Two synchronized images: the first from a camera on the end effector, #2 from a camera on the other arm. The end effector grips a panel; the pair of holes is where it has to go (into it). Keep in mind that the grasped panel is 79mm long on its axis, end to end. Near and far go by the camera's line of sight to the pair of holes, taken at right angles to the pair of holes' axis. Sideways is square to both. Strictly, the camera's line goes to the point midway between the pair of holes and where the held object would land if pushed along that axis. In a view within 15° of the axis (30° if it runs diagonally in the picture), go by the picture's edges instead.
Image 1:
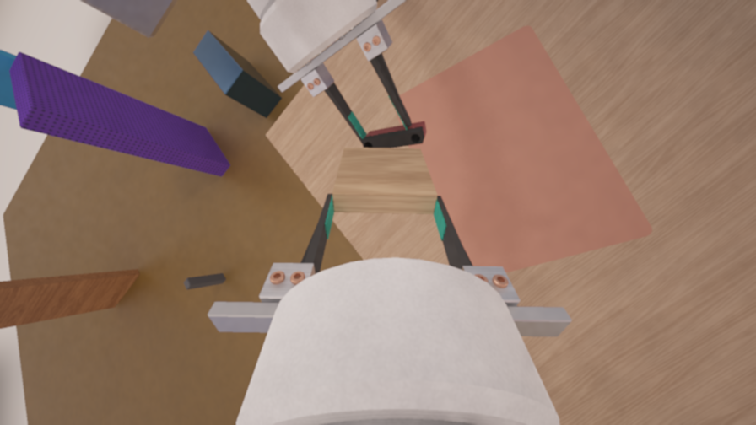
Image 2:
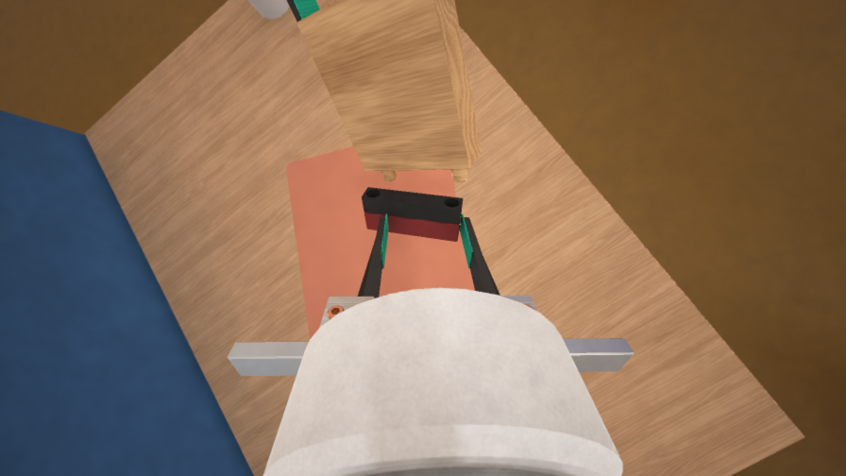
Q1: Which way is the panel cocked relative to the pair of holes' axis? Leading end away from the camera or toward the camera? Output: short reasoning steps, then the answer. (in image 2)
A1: If it were straight, the panel would be seen about 59° from end-on
It's seen about 64° from end-on
Its back end leans 64 - 59 = 5° away from the camera, so its leading end points toward the camera
So: toward
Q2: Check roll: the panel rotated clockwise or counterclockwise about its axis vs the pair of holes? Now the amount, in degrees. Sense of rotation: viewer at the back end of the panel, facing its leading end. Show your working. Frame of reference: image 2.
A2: Across its leading end, its midline runs from (386, 178) to (468, 178)
Matched to the pair of holes, that would run from (380, 186) to (472, 170)
So it's rolled about 17° clockwise
So: 17 degrees clockwise
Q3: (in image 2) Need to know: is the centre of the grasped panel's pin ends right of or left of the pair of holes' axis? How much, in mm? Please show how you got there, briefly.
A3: Leading end at (423, 178), pair of holes at (411, 197)
Gap along the axis ≈ 11.5 mm
Pushed straight in, it lands at (423, 196)
Its miss has a component of 11.6 px right
Scale that way ≈ 1.8 px/mm
Offset = 11.6 / 1.8 = 6.4 mm
So: 6.4 mm right
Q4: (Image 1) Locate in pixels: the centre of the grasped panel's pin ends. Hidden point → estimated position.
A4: (381, 151)
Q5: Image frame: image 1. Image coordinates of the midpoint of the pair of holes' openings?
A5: (391, 142)
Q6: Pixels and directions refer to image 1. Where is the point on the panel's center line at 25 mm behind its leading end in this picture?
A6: (382, 164)
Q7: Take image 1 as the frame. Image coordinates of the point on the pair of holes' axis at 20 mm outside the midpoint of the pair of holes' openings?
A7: (385, 152)
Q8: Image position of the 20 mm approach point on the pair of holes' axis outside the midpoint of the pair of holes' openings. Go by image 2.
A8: (410, 165)
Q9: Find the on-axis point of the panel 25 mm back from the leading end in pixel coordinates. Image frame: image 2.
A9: (408, 133)
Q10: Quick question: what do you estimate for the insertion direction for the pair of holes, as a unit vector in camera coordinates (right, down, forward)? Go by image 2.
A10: [0.01, 0.75, 0.66]
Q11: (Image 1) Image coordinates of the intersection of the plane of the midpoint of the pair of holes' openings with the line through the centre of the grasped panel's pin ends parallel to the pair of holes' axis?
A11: (385, 145)
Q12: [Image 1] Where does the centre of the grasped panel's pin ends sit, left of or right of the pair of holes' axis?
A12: left
